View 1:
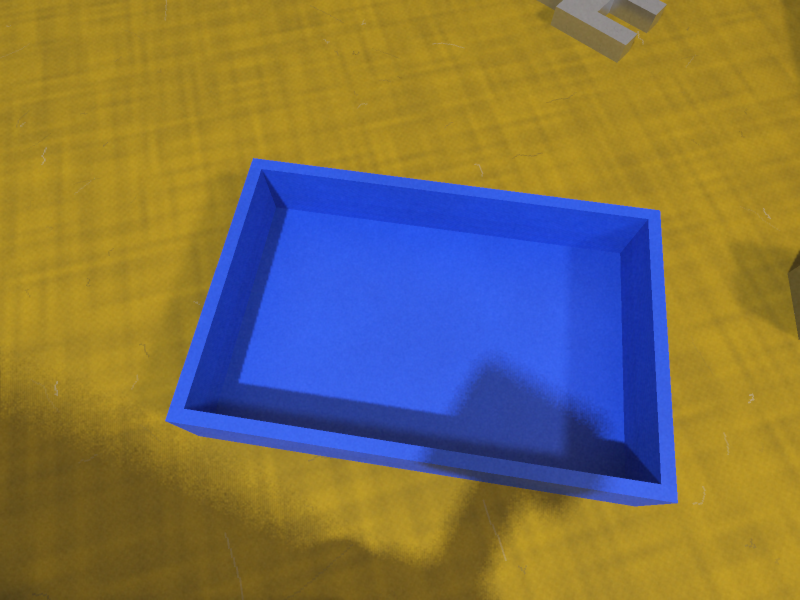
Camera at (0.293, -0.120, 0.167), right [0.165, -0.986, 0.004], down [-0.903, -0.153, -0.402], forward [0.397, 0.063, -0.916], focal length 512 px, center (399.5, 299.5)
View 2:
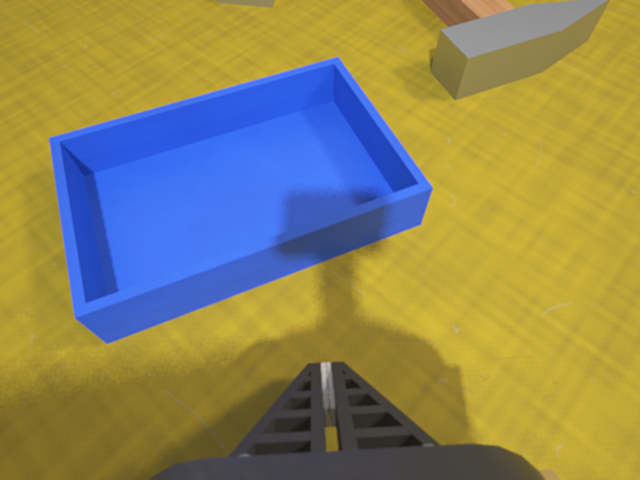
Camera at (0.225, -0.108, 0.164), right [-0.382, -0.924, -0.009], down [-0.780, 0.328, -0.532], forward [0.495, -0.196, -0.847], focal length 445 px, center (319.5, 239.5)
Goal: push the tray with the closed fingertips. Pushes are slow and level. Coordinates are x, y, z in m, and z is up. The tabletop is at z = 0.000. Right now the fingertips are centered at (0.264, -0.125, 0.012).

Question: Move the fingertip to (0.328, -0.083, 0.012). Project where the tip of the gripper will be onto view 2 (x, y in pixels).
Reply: (163, 260)

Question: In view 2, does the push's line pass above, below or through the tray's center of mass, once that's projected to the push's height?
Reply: Below it

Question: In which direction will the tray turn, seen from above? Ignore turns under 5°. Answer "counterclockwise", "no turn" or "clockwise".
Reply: clockwise

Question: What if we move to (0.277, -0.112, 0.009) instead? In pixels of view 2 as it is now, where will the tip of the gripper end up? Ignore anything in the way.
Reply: (277, 353)

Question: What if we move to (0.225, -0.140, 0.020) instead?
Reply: (425, 469)
